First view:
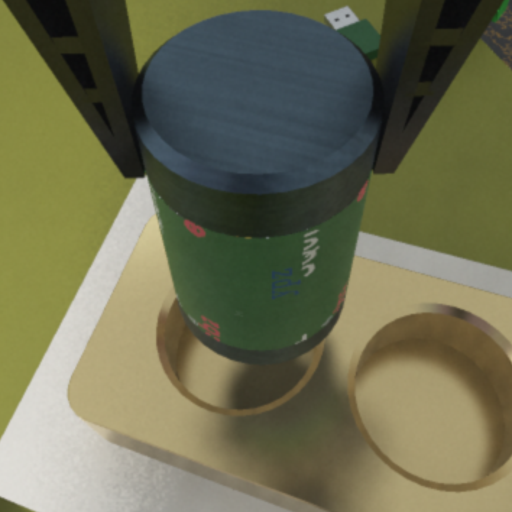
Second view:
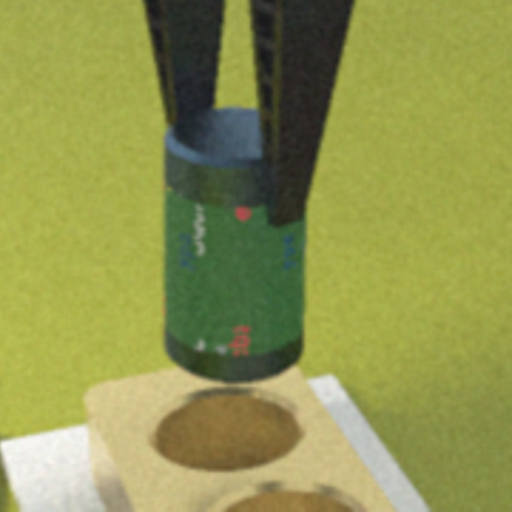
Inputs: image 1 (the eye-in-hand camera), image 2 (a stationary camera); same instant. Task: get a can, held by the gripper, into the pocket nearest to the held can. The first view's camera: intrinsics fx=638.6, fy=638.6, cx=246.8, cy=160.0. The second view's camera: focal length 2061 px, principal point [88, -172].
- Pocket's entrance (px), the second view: [226, 427]
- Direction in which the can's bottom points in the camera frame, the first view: [0.03, 0.62, 0.78]

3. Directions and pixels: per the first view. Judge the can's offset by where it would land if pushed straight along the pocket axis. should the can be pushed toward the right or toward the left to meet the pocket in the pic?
toward the left

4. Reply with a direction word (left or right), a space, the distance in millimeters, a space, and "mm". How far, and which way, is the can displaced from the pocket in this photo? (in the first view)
right 7.0 mm
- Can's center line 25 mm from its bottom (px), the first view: [259, 229]

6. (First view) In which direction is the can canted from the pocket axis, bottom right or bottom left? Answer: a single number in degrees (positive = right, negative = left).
-3

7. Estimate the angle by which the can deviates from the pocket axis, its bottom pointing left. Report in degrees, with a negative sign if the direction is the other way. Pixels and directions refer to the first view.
+3

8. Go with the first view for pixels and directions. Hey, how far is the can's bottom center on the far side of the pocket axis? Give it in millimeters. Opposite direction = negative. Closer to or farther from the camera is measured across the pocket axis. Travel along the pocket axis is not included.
-1.5

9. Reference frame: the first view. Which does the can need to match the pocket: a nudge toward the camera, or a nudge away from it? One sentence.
It needs a nudge away from the camera.

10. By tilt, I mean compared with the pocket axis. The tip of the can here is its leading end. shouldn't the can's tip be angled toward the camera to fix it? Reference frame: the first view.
no
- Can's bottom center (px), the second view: [233, 351]
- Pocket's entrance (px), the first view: [240, 327]
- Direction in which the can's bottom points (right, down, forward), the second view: [0.01, 0.97, 0.25]
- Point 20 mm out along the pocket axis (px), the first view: [233, 298]
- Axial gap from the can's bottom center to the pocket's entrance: 27.8 mm
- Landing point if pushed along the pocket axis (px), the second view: [240, 438]
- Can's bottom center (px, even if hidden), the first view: [260, 286]
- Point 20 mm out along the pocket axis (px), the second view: [221, 366]
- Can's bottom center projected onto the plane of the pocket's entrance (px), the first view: [266, 327]
